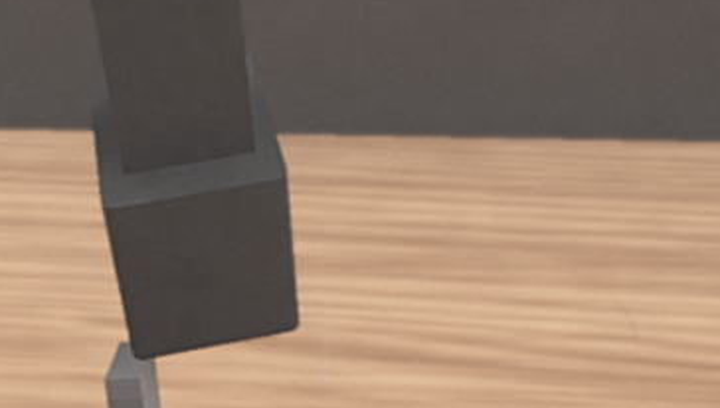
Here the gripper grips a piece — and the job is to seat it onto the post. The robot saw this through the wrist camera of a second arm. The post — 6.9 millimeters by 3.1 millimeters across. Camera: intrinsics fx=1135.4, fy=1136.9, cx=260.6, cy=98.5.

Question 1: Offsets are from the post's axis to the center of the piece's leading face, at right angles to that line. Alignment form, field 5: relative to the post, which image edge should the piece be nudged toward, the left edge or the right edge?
Left edge

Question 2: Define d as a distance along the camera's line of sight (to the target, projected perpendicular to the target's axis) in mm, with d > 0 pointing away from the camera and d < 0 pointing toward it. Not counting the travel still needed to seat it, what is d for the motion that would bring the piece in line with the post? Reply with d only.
-7.0

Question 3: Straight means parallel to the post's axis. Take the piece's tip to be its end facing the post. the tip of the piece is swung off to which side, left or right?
right

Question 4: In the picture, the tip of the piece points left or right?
right

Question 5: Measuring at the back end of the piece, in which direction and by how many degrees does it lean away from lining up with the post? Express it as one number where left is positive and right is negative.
+3°

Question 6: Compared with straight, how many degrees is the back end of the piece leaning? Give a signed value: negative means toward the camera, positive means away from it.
-20°

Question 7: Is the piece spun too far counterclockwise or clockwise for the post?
Counterclockwise
